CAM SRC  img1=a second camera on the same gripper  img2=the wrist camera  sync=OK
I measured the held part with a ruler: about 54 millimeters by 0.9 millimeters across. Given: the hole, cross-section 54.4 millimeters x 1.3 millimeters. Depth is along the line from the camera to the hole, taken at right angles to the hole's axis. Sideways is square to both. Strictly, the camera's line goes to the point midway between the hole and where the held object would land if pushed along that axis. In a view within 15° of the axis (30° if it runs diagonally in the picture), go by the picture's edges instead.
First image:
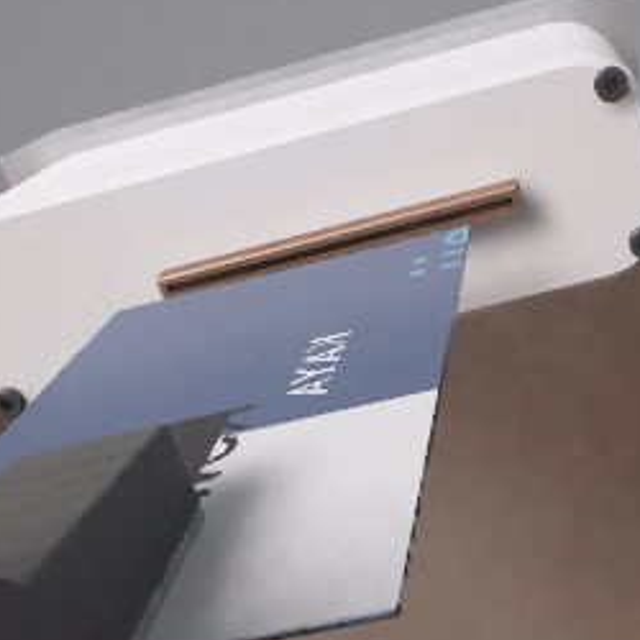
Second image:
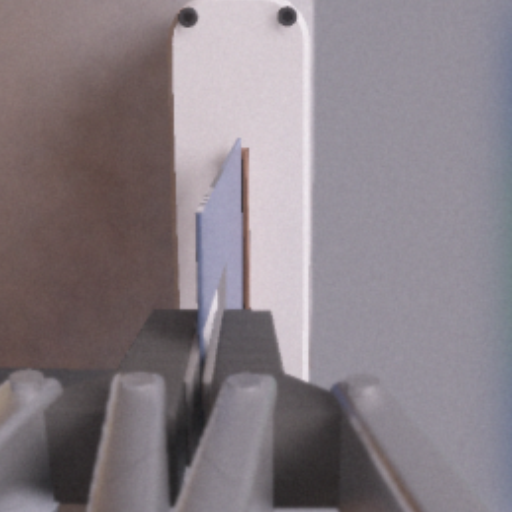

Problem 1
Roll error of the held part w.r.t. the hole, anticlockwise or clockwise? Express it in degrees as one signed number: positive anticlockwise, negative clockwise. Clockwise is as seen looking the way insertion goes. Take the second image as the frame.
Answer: 0

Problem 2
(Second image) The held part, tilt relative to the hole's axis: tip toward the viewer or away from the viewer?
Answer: Away

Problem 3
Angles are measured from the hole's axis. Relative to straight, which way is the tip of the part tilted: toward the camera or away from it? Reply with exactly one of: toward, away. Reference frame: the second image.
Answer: away

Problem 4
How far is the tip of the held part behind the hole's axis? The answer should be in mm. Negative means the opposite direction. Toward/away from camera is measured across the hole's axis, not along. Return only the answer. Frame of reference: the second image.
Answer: -6

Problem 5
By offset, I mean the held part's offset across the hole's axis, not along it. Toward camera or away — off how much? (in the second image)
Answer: 6 mm toward the camera.

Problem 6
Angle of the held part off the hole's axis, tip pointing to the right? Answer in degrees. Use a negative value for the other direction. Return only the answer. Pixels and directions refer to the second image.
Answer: 2

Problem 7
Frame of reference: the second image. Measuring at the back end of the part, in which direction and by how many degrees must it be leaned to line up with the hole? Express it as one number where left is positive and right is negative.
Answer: -2°
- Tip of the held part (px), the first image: (289, 271)
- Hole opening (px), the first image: (336, 245)
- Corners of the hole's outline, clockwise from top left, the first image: (171, 284), (504, 198), (506, 206), (175, 292)
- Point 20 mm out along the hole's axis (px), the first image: (315, 289)
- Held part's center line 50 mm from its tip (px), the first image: (188, 441)
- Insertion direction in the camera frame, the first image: [-0.01, -0.44, 0.90]
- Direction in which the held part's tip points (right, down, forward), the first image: [0.02, -0.47, 0.88]
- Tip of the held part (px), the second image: (240, 248)
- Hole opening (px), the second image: (241, 262)
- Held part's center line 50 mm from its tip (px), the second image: (222, 313)
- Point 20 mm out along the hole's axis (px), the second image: (238, 287)
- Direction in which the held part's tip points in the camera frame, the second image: [0.03, -0.21, 0.98]
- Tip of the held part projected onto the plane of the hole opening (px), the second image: (241, 239)
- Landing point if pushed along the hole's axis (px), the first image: (299, 255)

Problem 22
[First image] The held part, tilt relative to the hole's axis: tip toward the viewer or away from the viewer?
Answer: Toward
